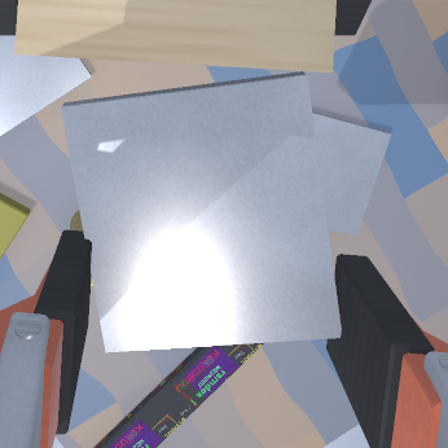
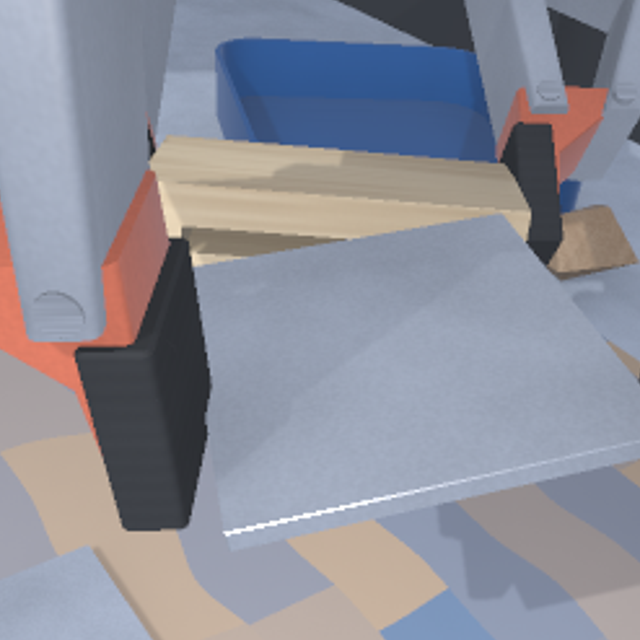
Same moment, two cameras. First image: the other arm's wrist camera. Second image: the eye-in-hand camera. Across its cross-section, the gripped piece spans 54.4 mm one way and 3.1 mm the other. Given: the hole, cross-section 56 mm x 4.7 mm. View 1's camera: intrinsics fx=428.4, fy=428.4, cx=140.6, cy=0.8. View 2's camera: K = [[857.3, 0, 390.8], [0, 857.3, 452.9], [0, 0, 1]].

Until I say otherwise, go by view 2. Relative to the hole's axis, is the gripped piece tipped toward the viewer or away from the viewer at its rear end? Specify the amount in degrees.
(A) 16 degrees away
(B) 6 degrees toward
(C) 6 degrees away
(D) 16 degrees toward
C
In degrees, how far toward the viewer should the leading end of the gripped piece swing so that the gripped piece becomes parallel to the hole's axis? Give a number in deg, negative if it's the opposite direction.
-6
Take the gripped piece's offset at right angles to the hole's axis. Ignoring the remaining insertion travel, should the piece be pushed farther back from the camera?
Yes.
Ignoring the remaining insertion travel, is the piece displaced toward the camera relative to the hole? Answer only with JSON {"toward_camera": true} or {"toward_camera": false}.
{"toward_camera": true}
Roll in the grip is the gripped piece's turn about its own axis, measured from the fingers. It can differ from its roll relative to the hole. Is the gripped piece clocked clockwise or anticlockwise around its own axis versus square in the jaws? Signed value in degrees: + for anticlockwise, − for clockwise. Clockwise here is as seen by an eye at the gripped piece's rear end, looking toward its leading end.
3
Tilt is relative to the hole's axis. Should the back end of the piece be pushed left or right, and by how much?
Left, 13°
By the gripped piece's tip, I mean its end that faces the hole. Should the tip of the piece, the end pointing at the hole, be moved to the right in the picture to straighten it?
Yes
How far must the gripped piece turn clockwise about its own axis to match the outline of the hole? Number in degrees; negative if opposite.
9
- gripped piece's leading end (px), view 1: (179, 89)
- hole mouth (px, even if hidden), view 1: (178, 59)
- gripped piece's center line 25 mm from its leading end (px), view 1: (196, 195)
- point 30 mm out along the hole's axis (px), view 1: (169, 190)
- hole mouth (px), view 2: (343, 251)
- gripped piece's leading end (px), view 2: (346, 248)
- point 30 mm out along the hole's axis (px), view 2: (341, 327)
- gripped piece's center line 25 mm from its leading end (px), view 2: (384, 327)
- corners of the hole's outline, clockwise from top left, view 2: (181, 226), (503, 251), (499, 275), (182, 252)
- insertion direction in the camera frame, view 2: [-0.04, -0.57, 0.82]
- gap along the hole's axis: 6.3 mm
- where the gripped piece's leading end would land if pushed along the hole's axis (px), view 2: (347, 234)
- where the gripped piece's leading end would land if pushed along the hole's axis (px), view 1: (181, 60)
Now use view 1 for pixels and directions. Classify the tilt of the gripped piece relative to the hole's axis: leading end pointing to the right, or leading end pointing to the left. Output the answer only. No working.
left
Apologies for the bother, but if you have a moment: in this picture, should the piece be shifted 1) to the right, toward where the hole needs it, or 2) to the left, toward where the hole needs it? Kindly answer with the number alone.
2
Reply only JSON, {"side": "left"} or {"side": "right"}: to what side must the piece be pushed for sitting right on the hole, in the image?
{"side": "left"}
